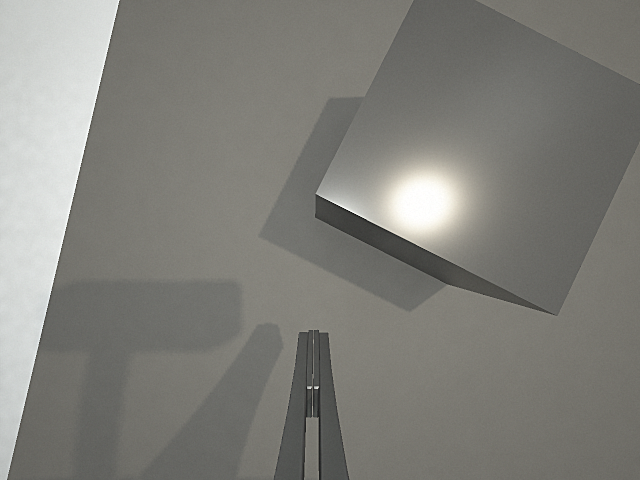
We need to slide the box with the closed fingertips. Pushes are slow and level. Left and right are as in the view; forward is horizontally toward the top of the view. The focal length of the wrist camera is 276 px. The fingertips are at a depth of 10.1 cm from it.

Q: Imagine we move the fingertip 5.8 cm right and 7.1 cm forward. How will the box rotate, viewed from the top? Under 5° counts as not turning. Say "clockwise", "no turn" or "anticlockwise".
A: no turn

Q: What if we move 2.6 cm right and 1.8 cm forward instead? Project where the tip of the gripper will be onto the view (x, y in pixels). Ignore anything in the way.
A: [383, 295]

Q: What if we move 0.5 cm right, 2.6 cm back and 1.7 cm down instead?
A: [326, 392]

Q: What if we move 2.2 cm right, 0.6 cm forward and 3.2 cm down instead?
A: [359, 308]
